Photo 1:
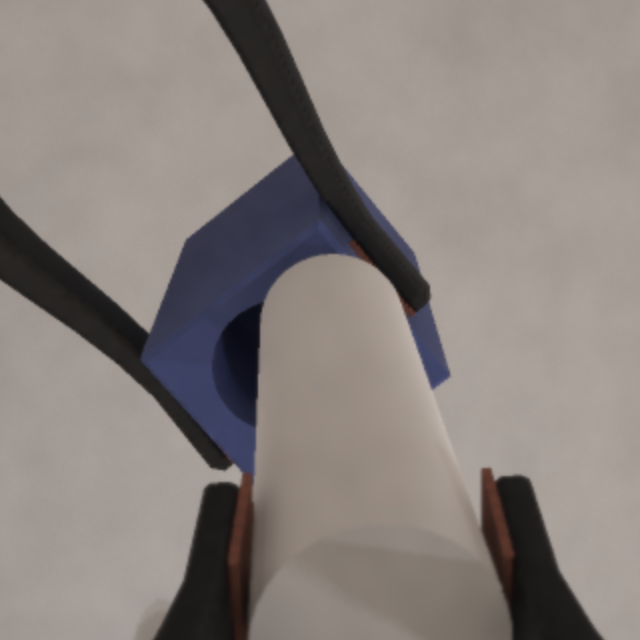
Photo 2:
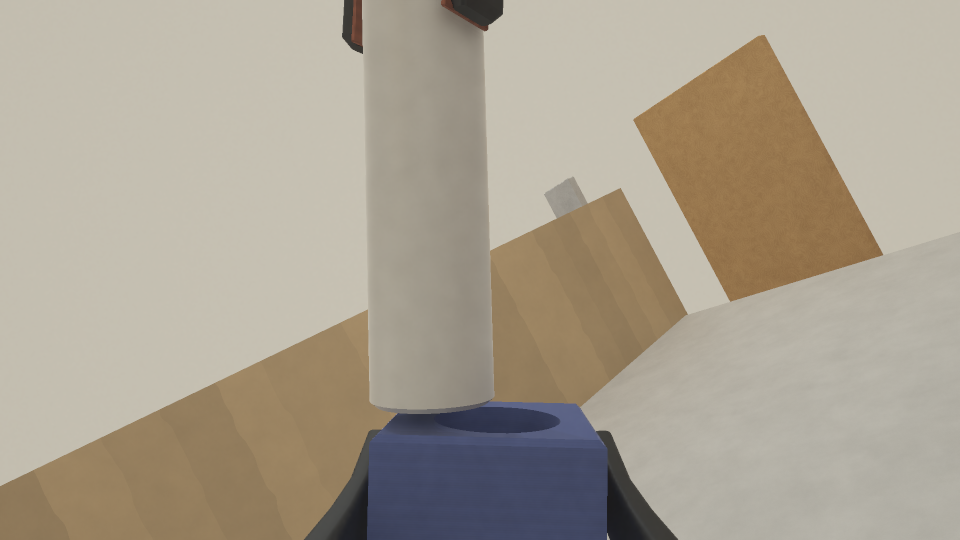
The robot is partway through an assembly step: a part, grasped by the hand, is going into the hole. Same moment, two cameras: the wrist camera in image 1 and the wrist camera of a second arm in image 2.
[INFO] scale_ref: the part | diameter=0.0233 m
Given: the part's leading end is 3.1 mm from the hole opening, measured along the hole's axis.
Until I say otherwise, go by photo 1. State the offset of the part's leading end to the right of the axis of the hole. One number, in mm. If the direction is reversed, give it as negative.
7.9
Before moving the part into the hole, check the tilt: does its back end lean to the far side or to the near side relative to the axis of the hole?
near side
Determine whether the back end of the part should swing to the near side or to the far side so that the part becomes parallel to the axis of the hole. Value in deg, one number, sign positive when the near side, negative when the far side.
-2
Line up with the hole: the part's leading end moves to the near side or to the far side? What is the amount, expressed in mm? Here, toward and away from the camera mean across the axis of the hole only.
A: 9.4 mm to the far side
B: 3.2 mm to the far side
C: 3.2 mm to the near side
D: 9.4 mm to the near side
A
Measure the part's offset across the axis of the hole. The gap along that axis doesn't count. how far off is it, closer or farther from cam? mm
closer, 9.4 mm
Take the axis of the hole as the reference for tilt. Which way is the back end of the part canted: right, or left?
It's canted right.
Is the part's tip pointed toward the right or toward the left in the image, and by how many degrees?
Toward the left, 2°
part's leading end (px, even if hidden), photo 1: [331, 321]
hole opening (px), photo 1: [283, 367]
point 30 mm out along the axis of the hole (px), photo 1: [278, 447]
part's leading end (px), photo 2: [432, 402]
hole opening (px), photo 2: [496, 418]
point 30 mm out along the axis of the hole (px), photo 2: [499, 261]
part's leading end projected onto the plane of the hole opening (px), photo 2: [432, 419]
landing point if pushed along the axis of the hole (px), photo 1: [331, 314]
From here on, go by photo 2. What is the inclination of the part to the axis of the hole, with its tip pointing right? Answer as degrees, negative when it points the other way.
3
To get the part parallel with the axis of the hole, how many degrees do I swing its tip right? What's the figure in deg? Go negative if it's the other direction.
-3
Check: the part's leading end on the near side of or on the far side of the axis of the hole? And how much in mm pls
near side, 1.3 mm
